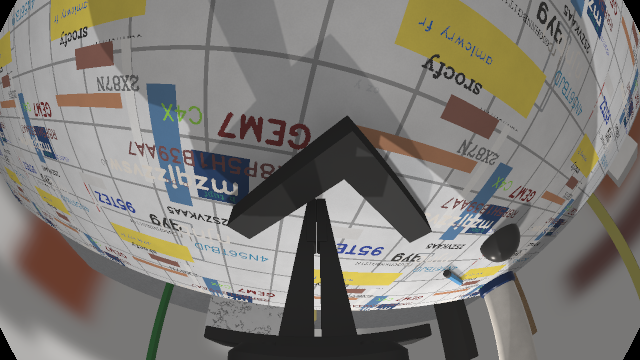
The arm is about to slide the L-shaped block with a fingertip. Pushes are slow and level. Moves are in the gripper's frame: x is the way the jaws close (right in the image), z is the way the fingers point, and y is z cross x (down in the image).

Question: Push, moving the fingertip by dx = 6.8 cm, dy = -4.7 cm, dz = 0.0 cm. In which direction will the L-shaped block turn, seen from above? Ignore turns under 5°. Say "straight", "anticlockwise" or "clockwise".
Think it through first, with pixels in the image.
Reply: The push goes from (316, 205) to (435, 146).
In the image, it goes mostly right.
The center of mass is at (340, 194).
The push's line passes through the center of mass.
Pushing right, through the center of mass, slides it with almost no turn.
Answer: straight
